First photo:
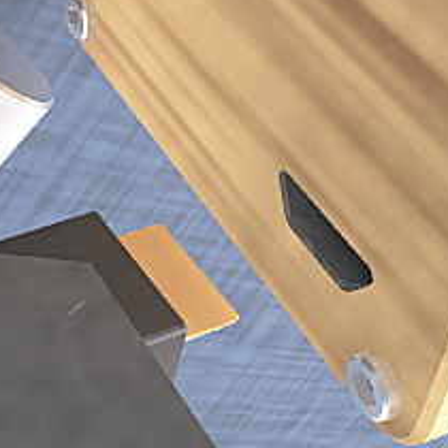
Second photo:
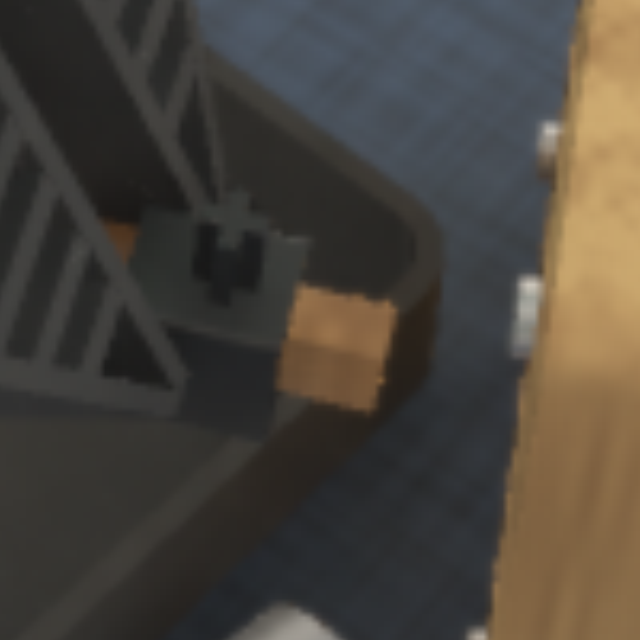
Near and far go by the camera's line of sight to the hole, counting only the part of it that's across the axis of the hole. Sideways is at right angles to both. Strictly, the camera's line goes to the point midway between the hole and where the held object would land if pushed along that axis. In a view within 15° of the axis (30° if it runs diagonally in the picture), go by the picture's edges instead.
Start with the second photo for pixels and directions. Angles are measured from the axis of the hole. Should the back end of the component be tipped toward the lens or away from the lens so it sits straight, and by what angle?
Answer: Away from the lens, 2°
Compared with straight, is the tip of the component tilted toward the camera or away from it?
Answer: The tip is tilted 2° away from the camera.
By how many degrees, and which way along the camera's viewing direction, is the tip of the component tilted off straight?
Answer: 2° away from the camera
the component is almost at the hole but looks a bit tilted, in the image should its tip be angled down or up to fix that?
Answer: its tip should be angled up.
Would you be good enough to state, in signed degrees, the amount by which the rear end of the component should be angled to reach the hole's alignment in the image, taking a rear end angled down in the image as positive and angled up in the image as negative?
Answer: +5°
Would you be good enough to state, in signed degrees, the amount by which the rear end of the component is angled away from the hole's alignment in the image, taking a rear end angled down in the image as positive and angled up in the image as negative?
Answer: -5°
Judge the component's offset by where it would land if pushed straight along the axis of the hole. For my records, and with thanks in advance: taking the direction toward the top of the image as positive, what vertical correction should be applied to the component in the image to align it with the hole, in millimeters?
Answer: +5.1 mm
